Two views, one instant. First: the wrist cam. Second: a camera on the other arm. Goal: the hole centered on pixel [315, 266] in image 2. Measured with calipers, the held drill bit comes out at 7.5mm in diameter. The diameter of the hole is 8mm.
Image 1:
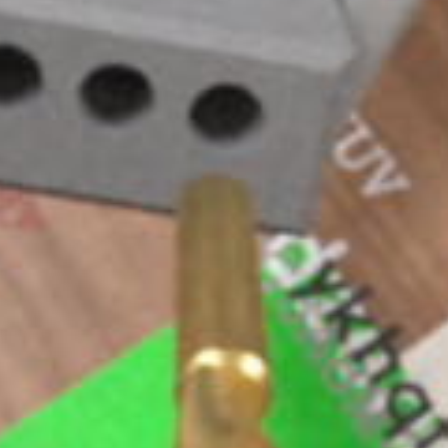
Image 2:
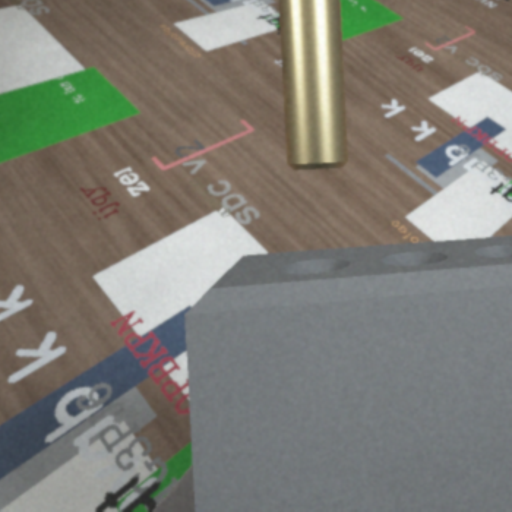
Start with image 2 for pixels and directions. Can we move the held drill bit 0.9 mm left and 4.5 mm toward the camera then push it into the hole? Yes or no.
Yes. It's already straight, so go ahead.
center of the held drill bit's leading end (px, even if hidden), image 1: [213, 205]
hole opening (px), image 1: [226, 119]
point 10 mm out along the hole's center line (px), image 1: [229, 159]
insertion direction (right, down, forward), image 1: [-0.06, -0.30, 0.95]
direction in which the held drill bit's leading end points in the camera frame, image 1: [-0.06, -0.30, 0.95]
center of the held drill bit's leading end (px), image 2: [318, 168]
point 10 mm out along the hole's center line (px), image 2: [311, 179]
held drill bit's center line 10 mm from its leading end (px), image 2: [314, 87]
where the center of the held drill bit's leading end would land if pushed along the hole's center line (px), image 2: [322, 258]
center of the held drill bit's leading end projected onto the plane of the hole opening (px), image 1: [211, 157]
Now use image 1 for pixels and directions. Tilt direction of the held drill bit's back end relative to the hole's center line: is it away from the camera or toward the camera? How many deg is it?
0 degrees
